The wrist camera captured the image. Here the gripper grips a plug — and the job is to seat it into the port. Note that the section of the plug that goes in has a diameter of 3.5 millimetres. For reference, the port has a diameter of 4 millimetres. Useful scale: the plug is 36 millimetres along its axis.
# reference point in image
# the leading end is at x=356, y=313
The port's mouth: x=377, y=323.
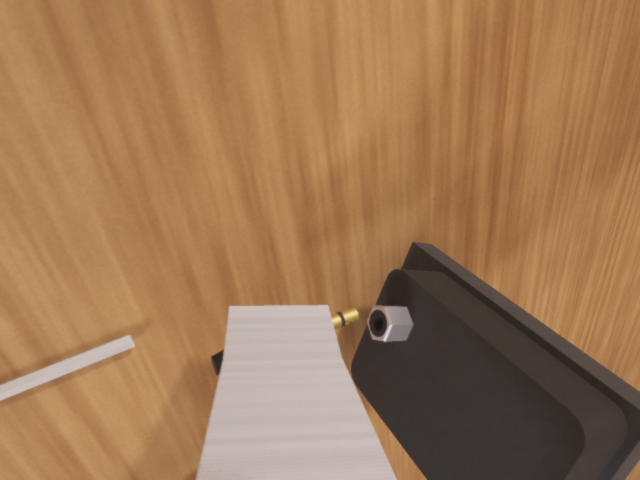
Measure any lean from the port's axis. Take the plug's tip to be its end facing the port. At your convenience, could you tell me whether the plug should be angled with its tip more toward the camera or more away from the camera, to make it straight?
Away
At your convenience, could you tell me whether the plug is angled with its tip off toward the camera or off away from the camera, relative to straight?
Toward
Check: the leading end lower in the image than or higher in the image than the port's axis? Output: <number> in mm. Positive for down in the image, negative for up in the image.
-3
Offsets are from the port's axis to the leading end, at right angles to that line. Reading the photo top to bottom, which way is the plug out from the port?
Toward the top
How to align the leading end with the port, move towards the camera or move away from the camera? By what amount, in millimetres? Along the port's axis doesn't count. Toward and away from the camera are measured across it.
away, 2 mm
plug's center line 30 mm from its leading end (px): x=240, y=356
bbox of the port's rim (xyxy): [372, 315, 383, 331]
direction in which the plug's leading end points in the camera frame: [0.88, -0.25, 0.40]
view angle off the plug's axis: 65.1 deg
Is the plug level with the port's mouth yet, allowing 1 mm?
no
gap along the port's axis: 8 mm
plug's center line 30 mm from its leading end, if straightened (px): x=243, y=313
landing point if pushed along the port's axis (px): x=382, y=313
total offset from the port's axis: 3 mm
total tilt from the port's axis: 21.4 deg
